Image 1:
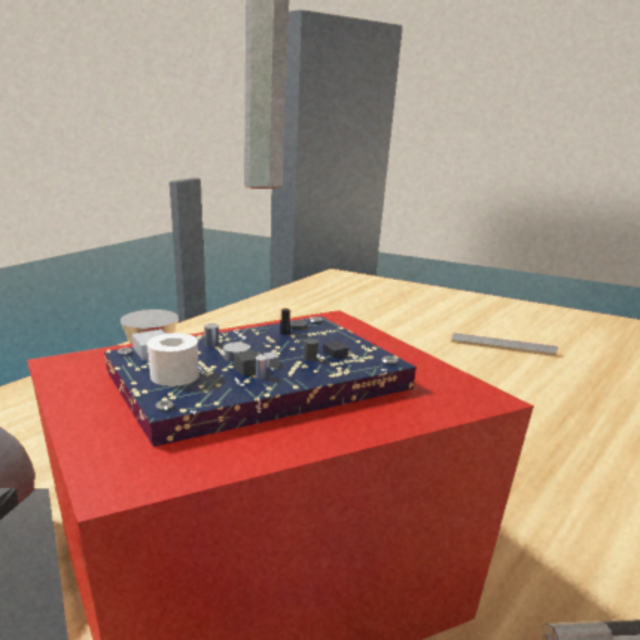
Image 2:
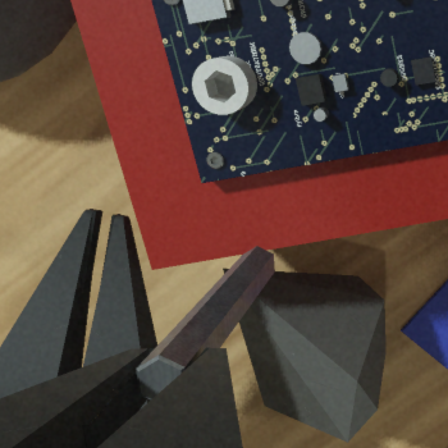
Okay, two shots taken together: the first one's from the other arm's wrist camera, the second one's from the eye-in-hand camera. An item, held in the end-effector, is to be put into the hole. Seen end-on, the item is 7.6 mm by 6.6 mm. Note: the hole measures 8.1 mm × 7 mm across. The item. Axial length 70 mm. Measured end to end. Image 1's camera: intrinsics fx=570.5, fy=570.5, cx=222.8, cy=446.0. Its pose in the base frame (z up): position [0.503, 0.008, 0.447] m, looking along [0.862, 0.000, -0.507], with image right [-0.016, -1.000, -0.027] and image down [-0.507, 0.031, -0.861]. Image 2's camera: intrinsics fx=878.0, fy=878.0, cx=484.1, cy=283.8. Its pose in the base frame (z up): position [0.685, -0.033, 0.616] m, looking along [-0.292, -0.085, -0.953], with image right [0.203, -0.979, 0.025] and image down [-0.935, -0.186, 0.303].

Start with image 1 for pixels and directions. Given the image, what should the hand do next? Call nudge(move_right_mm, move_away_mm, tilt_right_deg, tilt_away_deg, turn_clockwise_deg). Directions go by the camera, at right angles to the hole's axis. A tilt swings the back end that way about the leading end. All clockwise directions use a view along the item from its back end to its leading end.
nudge(-22.1, 29.7, -1, -3, -9)
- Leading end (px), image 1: (263, 188)
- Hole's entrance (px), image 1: (172, 341)
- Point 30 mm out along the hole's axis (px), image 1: (163, 227)
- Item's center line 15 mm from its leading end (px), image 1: (265, 98)
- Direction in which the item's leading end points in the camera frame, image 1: [0.01, 0.89, 0.46]
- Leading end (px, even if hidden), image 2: (259, 262)
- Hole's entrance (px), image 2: (220, 86)
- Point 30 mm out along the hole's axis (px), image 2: (183, 99)
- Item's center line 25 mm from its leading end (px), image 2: (233, 293)
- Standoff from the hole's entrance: 41.5 mm
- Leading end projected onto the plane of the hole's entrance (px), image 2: (294, 217)
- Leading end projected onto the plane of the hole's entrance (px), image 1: (261, 383)
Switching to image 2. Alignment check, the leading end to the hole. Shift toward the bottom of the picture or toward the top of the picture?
Up
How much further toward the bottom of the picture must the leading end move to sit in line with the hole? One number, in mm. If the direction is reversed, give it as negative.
-33.4
